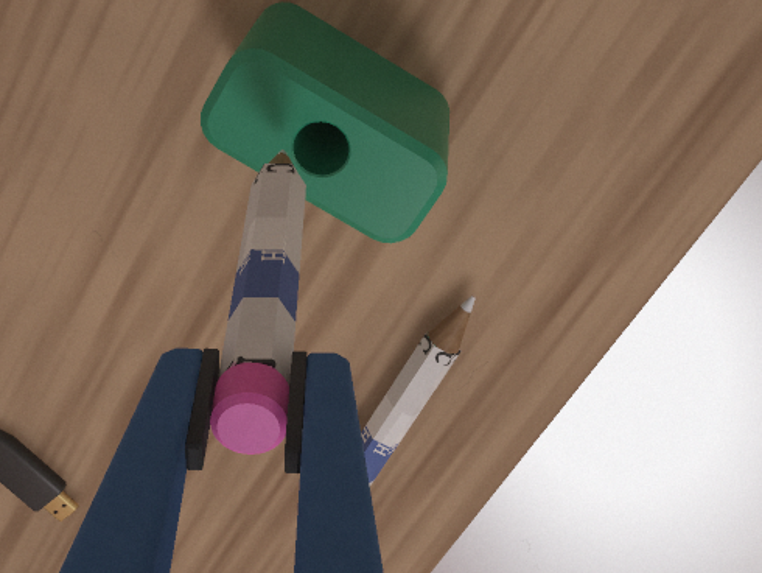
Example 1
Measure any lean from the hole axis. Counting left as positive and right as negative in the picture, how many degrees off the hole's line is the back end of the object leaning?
-6°
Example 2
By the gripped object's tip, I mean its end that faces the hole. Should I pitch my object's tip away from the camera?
Yes.
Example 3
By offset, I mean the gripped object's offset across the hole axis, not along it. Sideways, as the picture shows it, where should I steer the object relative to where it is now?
Further right
